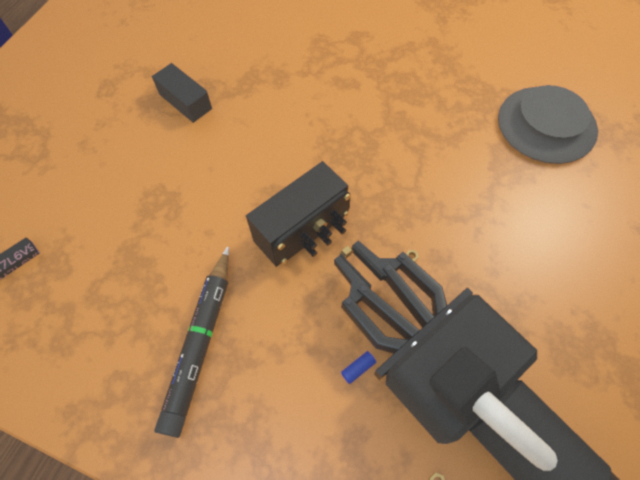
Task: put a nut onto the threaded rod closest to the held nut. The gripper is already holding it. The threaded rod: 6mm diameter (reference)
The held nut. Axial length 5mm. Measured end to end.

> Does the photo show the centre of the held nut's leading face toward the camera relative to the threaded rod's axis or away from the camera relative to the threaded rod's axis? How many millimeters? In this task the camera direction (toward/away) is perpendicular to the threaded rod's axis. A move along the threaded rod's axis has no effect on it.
Unclear from this view: somewhere between 5.0 mm toward and 5.0 mm away. I'd look again from closer, or from another side.
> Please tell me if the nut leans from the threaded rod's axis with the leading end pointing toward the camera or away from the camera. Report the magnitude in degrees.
0°
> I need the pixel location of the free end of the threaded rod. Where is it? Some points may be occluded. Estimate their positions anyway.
(329, 235)
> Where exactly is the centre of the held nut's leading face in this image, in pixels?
(344, 250)
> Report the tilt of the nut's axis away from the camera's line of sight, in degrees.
72°
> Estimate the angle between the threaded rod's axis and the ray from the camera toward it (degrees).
70°
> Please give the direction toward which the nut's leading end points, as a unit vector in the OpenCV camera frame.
[-0.65, -0.68, 0.35]
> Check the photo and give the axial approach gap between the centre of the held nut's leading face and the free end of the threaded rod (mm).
17.2 mm
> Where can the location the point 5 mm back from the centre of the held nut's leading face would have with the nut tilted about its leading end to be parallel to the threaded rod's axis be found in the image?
(348, 254)
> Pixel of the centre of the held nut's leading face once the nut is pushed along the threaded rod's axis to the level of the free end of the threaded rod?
(329, 235)
